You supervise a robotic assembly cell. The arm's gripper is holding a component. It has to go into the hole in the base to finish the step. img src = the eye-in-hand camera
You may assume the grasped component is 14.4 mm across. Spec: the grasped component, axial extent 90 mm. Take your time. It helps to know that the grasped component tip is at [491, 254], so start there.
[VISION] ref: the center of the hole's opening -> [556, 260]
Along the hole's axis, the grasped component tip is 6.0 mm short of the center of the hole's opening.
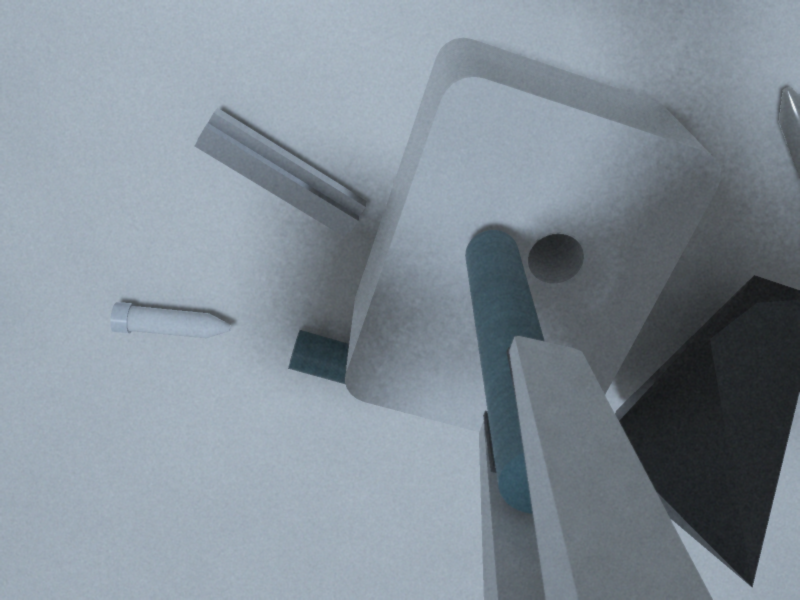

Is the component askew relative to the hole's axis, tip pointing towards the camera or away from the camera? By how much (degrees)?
1° away
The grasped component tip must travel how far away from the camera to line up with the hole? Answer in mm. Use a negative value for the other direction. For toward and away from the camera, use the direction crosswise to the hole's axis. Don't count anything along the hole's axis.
10.2
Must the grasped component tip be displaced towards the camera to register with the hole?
no
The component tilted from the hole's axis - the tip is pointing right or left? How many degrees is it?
0°
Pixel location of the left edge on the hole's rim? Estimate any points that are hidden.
[529, 267]
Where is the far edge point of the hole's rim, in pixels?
[562, 283]
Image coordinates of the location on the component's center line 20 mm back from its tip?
[499, 289]
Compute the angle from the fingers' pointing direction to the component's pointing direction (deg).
0
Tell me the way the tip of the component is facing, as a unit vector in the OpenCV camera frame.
[0.00, -0.47, 0.88]
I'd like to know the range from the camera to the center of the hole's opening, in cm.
22.7 cm
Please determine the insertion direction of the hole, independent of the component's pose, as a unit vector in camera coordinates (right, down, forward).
[0.00, -0.48, 0.88]
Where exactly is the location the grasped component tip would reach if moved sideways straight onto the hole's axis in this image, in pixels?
[559, 270]
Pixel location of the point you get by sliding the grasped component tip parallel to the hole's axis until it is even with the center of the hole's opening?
[490, 244]
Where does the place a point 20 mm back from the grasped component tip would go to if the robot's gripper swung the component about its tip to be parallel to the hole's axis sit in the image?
[499, 290]
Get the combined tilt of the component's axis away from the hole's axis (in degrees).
1
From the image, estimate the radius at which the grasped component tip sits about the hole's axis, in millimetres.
19.2
